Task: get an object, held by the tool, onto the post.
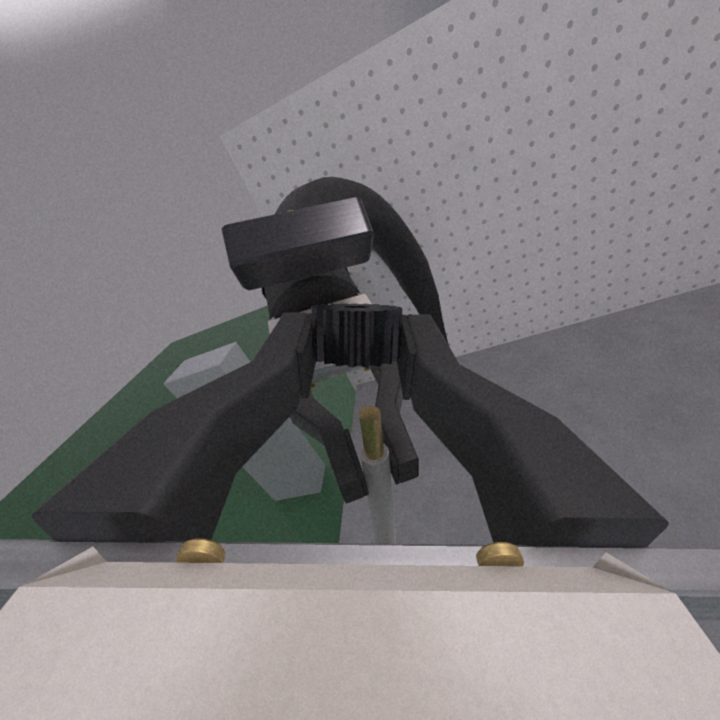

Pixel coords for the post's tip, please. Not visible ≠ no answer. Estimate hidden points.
[369, 413]
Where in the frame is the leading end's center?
[356, 355]
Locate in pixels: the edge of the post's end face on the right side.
[380, 412]
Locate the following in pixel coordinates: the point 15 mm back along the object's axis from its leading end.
[356, 308]
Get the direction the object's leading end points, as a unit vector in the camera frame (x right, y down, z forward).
[-0.01, 0.97, 0.26]
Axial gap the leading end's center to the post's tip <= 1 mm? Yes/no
no
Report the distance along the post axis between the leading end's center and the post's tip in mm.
22 mm
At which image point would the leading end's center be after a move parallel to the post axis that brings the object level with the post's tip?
[363, 405]
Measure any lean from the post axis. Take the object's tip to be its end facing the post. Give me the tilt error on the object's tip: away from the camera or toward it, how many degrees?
Toward the camera, 19.7°
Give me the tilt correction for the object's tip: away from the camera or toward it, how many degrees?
Away from the camera, 19.7°
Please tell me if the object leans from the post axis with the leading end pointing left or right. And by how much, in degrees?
left, 8.0°
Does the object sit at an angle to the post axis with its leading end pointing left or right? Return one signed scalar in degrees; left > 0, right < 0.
8.0
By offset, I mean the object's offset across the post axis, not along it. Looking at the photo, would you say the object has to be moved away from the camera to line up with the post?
No
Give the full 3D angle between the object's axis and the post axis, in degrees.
21.2°
